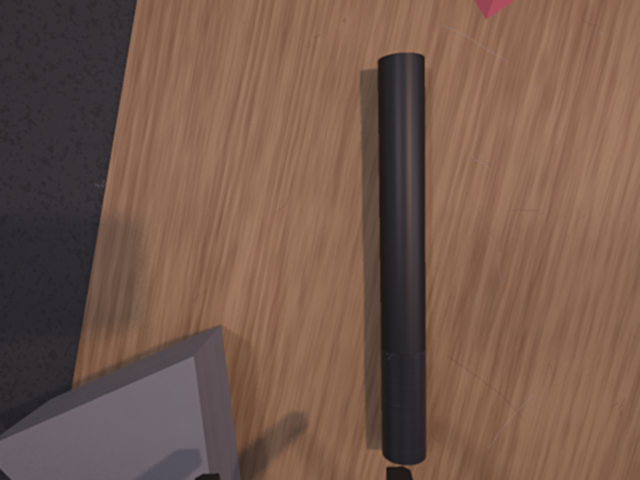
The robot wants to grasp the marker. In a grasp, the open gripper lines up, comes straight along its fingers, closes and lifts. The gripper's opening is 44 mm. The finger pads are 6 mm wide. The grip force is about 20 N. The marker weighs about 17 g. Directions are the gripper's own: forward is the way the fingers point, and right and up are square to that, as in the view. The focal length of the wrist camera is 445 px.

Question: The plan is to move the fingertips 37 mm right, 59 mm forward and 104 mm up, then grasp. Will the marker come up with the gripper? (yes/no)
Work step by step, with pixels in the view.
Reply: Open fingertips: [338, 61] and [481, 53]
Their height above the table: 23 mm
Way in: clear.
Between the pads: nothing. They close 6 mm short of it.
Answer: no
